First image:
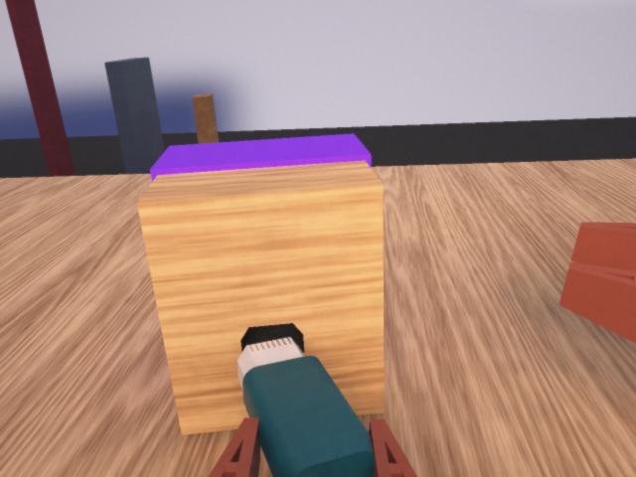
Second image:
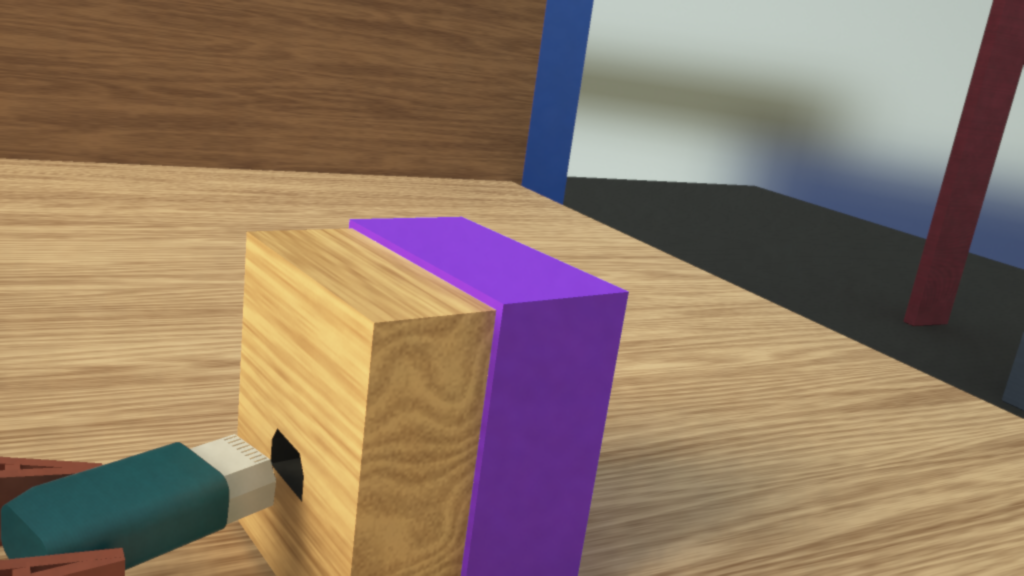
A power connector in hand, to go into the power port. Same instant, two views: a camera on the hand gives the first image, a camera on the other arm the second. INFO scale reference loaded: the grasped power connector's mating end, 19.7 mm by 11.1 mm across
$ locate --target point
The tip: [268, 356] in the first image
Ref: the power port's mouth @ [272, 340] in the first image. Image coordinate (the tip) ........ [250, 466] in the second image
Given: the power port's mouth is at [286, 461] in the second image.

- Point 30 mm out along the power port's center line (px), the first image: [273, 401]
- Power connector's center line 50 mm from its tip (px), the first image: [330, 472]
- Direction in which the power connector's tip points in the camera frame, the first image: [-0.38, -0.33, 0.86]
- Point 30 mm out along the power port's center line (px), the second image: [160, 486]
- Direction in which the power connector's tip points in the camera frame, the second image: [0.61, -0.15, 0.78]
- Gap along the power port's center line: 9 mm
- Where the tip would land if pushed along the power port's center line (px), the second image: [285, 459]
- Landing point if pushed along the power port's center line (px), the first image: [268, 340]
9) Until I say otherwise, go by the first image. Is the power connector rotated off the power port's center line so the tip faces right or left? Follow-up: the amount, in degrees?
Left, 16°
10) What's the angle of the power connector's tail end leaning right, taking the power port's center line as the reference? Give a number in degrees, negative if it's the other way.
16
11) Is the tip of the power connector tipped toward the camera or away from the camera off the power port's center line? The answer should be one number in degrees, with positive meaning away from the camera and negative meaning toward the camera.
1
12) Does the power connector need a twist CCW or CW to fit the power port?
It needs a 4° twist CCW.
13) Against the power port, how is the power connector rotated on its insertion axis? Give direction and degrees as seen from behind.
Clockwise 4°
